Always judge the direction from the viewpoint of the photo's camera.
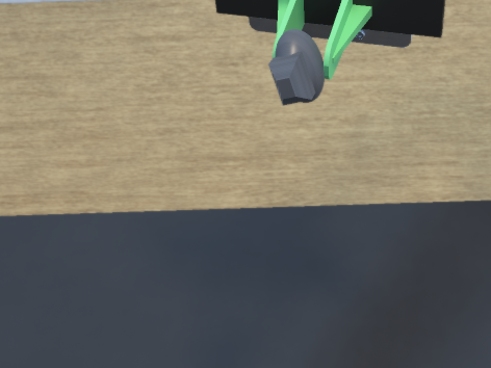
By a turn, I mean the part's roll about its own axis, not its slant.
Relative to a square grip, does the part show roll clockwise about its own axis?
no
